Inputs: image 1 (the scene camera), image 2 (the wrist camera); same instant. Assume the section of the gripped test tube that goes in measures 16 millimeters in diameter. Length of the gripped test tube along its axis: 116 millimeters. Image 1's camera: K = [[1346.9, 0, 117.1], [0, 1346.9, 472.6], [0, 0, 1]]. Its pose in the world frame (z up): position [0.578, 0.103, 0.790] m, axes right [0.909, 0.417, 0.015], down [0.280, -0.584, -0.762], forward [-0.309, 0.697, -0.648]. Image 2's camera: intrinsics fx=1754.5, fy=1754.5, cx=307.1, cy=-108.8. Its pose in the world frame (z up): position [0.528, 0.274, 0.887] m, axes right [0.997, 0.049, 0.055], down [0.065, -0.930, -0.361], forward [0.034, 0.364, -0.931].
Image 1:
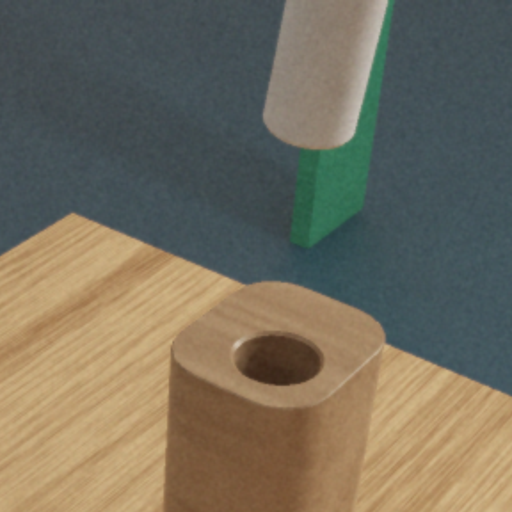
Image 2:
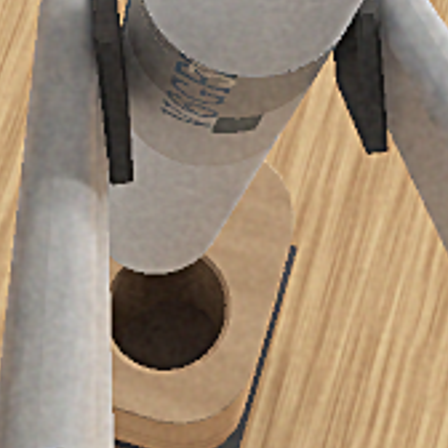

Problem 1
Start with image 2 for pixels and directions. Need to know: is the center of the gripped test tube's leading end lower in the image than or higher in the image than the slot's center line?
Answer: higher
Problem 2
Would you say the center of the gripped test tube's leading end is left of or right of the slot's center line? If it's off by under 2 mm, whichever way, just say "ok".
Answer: ok
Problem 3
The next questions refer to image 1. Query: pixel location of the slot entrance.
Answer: (277, 357)
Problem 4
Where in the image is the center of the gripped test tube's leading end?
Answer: (307, 128)
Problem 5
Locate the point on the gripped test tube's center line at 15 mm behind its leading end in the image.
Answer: (326, 46)
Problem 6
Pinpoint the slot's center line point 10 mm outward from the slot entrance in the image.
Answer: (282, 313)
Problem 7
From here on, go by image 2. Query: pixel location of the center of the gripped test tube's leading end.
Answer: (155, 205)
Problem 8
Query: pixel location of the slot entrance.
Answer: (165, 307)
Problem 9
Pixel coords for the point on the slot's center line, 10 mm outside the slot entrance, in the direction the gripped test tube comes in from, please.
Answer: (163, 297)
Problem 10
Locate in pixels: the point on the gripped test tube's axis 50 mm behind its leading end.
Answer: (198, 96)
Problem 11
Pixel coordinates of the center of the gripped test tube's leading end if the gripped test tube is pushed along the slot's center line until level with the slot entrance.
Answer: (163, 267)
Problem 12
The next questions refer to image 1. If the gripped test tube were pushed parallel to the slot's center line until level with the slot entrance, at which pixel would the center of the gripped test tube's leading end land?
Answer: (283, 341)
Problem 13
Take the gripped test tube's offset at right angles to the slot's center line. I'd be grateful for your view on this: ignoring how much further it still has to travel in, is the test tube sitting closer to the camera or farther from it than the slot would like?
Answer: farther
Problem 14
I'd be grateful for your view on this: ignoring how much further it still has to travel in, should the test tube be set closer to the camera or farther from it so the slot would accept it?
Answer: closer
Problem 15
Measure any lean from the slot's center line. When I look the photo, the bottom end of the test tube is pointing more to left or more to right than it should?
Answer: left
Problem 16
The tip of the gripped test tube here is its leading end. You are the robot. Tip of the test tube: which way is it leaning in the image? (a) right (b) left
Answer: b
